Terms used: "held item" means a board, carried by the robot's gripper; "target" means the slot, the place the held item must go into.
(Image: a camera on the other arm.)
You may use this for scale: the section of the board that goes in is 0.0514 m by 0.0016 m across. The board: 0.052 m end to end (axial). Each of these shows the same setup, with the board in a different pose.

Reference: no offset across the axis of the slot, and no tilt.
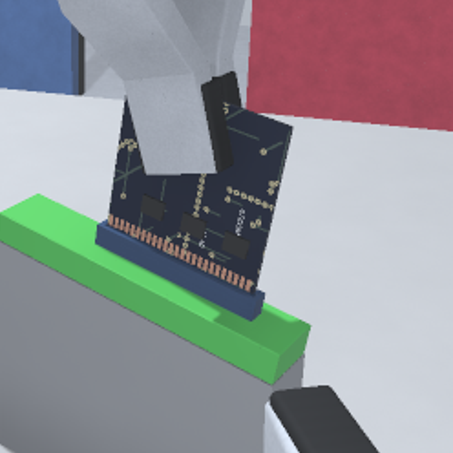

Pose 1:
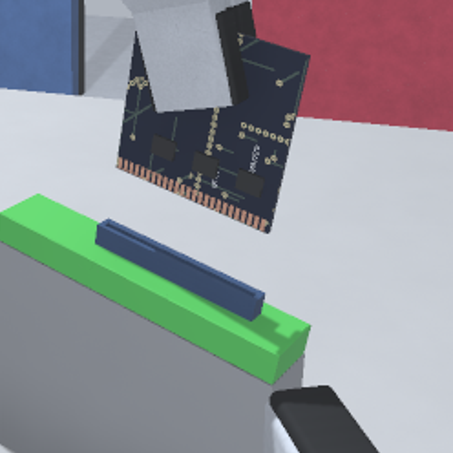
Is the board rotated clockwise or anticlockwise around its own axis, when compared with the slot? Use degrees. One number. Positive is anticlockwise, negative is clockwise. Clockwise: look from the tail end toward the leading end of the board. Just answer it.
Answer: 0.0

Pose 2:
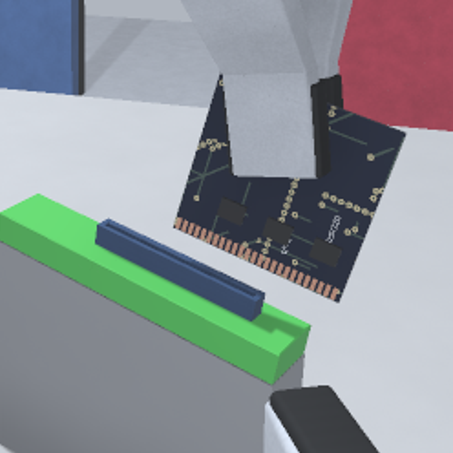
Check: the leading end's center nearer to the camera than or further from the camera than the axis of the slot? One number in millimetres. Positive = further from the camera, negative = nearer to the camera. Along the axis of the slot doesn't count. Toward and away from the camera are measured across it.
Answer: -4
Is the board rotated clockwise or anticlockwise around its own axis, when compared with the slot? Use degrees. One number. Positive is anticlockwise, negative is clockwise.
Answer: +8.2

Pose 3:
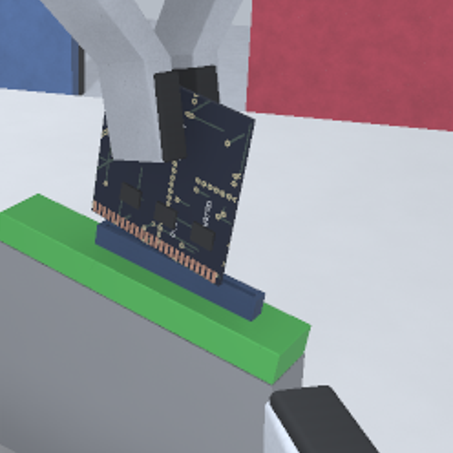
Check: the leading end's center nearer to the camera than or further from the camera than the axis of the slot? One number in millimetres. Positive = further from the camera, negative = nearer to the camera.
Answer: +3
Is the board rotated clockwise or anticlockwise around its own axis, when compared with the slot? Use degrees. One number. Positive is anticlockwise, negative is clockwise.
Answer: -8.3

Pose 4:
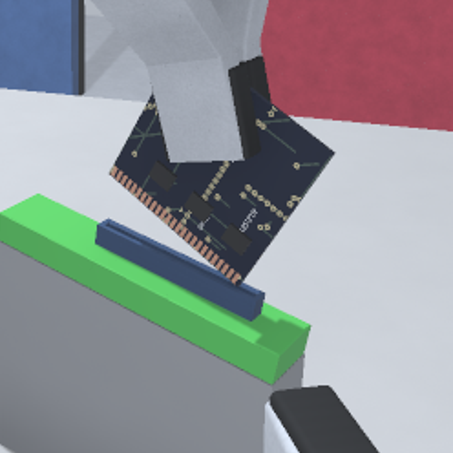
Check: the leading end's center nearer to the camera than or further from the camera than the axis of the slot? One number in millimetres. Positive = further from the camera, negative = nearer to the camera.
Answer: +1
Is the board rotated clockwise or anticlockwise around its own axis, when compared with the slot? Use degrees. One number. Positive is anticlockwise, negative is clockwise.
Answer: 0.0

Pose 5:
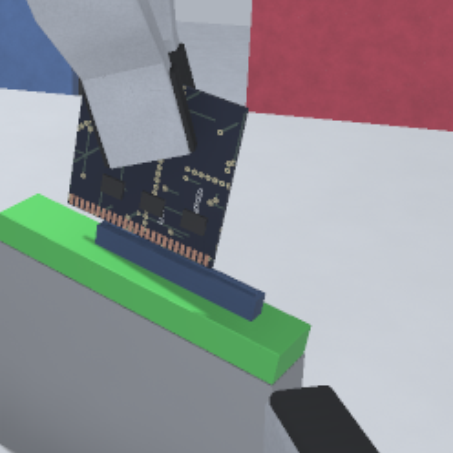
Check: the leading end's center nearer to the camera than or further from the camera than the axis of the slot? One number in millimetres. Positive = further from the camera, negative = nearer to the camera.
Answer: +8
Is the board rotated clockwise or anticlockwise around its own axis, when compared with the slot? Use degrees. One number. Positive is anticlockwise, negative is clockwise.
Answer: +3.8

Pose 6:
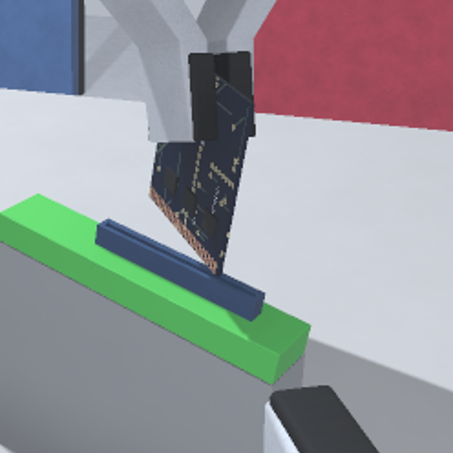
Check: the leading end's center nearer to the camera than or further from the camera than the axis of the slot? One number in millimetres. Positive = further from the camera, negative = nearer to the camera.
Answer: +8
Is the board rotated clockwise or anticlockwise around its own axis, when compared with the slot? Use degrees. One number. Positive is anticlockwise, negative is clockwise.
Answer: -35.0

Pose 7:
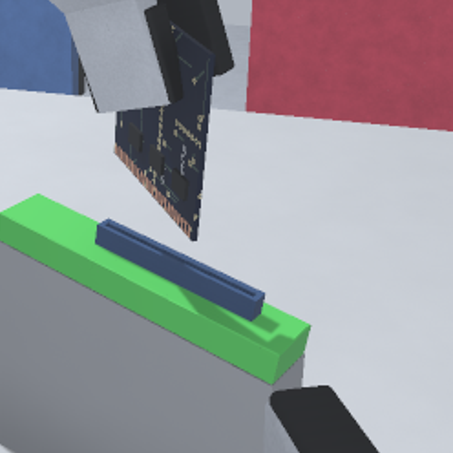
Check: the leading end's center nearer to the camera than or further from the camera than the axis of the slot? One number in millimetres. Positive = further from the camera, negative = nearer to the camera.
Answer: -8
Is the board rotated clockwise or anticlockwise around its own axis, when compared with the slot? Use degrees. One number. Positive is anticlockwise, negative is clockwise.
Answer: -31.2
